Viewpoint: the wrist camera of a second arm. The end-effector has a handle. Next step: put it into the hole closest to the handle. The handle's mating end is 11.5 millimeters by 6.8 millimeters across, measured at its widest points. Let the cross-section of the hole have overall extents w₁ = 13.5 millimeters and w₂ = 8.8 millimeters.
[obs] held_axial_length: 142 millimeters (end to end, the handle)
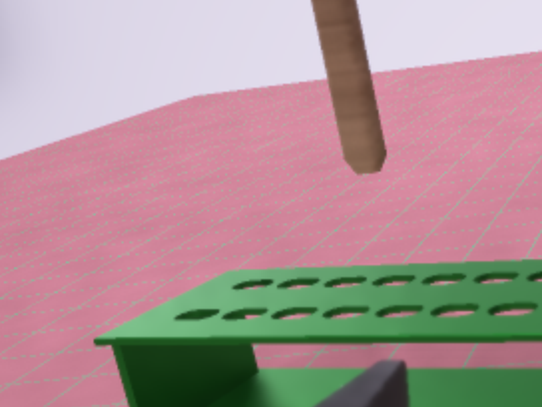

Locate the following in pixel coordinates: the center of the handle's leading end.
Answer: (368, 171)
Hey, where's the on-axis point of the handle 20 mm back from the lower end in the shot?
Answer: (353, 95)
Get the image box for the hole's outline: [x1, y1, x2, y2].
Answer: [374, 304, 423, 317]
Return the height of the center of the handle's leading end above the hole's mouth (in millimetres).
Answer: 38.3
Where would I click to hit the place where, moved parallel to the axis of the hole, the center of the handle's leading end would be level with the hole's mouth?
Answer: (397, 310)
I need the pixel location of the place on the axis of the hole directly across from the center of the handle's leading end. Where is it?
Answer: (370, 172)
